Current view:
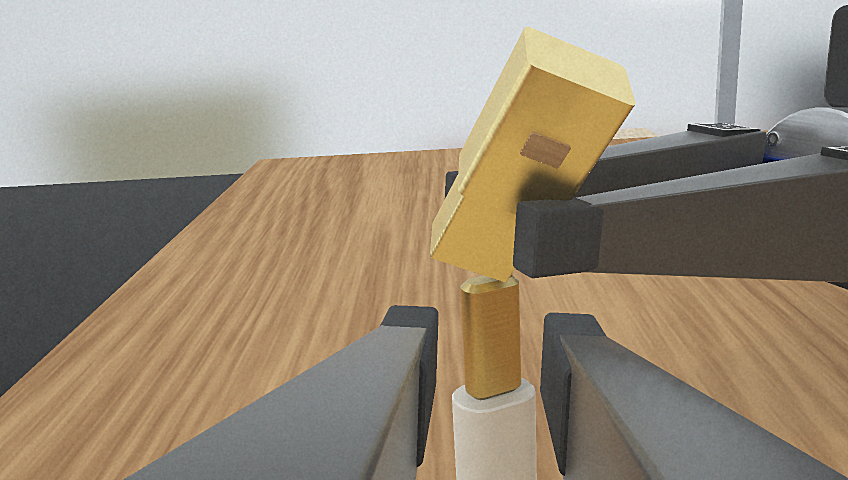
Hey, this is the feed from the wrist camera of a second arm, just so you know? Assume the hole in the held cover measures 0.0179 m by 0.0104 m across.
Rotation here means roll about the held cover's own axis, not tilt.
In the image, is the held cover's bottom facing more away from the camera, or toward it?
away
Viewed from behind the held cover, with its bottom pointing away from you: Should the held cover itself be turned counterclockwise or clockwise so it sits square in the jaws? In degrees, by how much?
19.5 degrees counterclockwise
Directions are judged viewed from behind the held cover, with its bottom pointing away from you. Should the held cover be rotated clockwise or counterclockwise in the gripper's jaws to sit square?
counterclockwise
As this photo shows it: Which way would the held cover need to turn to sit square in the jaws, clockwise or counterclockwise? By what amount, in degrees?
19.5 degrees counterclockwise
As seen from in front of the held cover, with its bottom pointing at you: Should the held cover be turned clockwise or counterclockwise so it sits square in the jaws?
clockwise
